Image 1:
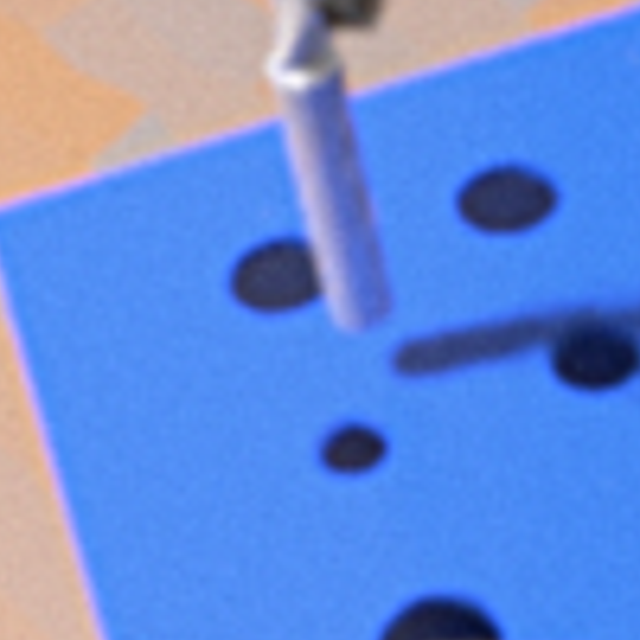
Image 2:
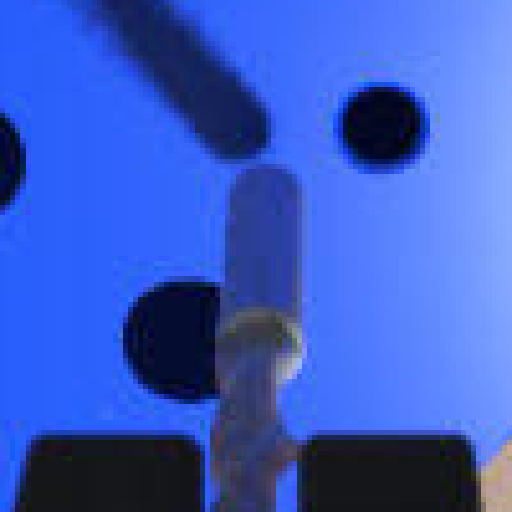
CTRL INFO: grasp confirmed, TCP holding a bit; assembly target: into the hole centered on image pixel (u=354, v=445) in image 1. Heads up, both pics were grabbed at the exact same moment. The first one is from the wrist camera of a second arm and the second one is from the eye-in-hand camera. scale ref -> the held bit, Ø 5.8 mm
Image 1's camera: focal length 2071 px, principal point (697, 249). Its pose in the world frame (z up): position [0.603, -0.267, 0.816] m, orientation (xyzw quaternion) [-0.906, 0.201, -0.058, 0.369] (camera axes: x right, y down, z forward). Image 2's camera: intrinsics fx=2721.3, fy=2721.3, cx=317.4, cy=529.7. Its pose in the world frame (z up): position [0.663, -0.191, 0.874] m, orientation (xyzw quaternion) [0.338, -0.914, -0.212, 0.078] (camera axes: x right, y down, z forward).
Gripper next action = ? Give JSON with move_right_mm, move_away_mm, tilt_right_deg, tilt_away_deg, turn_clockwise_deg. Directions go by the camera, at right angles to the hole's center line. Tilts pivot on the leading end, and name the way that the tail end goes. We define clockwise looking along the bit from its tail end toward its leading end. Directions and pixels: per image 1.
{"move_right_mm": -3.7, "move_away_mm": -8.5, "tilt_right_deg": 0, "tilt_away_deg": 0, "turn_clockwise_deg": 0}
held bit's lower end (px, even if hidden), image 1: (364, 311)
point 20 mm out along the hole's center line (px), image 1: (316, 296)
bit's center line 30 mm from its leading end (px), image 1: (305, 63)
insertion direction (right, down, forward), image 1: [0.04, 0.69, 0.72]
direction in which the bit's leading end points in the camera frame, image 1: [0.04, 0.69, 0.72]
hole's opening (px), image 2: (381, 128)
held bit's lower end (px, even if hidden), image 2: (266, 197)
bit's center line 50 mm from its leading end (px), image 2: (255, 473)
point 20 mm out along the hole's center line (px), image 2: (387, 214)
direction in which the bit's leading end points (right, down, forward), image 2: [0.00, -0.44, 0.90]
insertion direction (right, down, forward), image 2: [0.00, -0.44, 0.90]
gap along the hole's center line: 7.7 mm
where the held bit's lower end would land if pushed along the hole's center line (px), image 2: (268, 164)
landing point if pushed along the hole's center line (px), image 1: (377, 367)
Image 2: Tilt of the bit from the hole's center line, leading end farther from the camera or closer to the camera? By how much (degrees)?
0 deg
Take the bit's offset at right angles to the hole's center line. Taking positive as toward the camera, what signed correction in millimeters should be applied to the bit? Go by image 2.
+2.9 mm
